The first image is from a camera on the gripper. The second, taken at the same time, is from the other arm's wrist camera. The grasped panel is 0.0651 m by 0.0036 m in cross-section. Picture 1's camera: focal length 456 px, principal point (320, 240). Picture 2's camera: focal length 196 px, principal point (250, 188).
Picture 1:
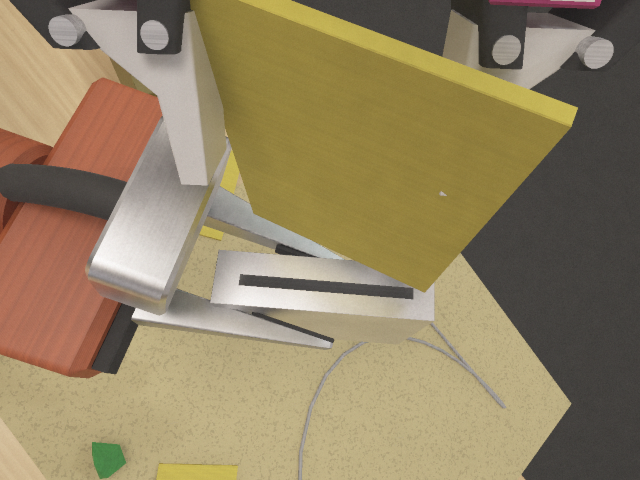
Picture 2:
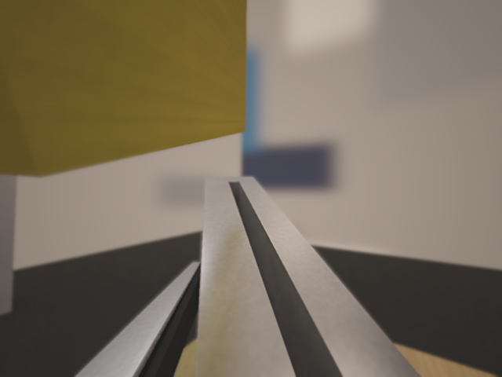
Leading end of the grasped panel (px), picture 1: (338, 247)
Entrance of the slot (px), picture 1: (326, 286)
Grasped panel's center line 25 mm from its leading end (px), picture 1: (341, 219)
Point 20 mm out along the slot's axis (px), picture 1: (327, 272)
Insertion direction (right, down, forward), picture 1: [-0.01, 0.33, 0.95]
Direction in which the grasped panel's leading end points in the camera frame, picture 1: [0.00, 0.35, 0.94]
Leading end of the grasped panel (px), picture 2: (208, 138)
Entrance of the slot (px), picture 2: (250, 219)
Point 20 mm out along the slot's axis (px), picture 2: (254, 134)
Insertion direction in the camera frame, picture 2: [-0.05, 0.95, 0.31]
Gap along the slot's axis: 18.6 mm
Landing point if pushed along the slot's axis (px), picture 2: (209, 215)
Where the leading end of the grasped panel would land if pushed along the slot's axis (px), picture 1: (336, 262)

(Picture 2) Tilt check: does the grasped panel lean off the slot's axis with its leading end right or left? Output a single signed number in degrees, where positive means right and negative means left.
2

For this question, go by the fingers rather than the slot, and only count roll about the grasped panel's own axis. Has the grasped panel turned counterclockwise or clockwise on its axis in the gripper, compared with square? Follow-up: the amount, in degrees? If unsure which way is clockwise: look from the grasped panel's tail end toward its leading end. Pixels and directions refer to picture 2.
24° clockwise

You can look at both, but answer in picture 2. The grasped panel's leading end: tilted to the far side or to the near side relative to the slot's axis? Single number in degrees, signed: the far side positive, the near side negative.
1

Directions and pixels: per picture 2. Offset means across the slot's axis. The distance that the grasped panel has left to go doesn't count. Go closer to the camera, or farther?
Closer.

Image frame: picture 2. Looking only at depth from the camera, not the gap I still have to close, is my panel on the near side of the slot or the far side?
It's on the far side.

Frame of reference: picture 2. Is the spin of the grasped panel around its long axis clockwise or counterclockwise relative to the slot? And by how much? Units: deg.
22° clockwise

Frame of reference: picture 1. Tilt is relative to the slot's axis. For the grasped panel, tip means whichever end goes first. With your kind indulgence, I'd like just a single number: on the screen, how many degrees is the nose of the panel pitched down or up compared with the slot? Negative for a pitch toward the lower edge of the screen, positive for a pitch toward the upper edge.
-2°

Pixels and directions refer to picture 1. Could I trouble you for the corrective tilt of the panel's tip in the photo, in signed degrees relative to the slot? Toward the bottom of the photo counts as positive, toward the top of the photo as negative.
-2°
